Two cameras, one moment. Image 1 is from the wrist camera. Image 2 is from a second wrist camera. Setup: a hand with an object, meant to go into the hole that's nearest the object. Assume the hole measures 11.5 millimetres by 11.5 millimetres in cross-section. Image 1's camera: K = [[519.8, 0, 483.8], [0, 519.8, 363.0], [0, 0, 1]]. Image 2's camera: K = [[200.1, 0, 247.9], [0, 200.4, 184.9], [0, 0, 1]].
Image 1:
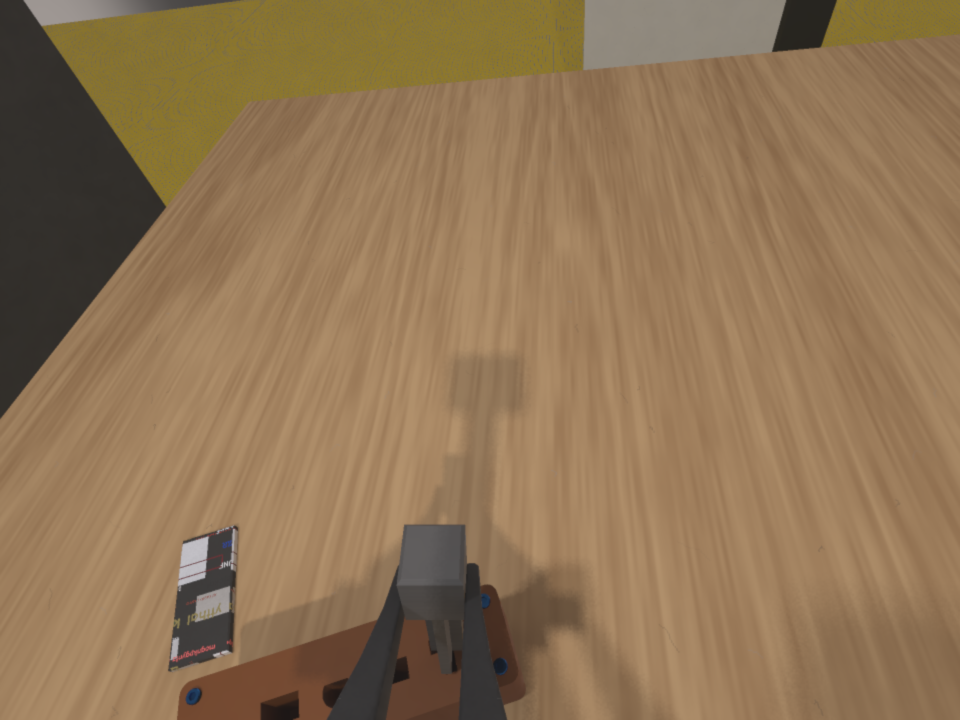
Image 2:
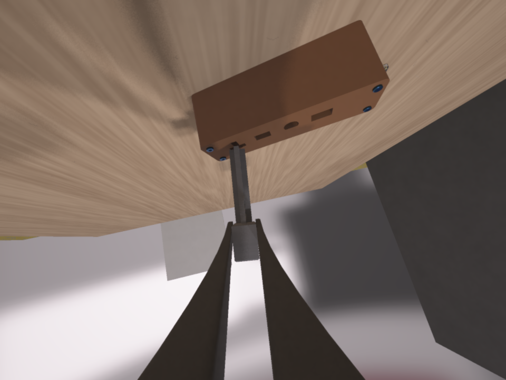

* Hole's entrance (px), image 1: (448, 653)
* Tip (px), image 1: (447, 655)
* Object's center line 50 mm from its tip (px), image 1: (437, 591)
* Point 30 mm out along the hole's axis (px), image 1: (429, 633)
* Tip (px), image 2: (236, 148)
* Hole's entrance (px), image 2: (236, 145)
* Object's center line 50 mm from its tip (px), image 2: (244, 222)
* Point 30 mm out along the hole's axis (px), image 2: (245, 186)
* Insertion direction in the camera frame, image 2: [-0.22, -0.95, 0.24]
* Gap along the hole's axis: 2.9 mm
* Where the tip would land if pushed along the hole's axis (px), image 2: (235, 144)
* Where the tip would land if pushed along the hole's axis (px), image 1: (448, 657)
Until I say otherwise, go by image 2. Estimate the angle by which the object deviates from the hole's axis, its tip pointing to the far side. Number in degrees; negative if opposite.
-7
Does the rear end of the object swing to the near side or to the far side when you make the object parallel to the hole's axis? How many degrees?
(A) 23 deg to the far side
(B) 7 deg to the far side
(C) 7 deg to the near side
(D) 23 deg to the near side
C
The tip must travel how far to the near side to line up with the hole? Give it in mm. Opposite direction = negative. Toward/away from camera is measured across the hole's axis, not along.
-1.1
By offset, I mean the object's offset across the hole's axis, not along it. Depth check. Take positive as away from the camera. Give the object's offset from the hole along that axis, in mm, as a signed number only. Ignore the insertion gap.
-1.1
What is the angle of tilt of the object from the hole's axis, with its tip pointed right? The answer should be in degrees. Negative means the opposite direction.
7
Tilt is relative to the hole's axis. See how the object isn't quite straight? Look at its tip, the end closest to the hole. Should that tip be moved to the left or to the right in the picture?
Left
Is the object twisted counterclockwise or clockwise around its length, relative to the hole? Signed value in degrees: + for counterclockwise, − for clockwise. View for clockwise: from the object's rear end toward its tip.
-15
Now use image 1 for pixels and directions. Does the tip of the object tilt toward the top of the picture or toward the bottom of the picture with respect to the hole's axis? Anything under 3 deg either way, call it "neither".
Down
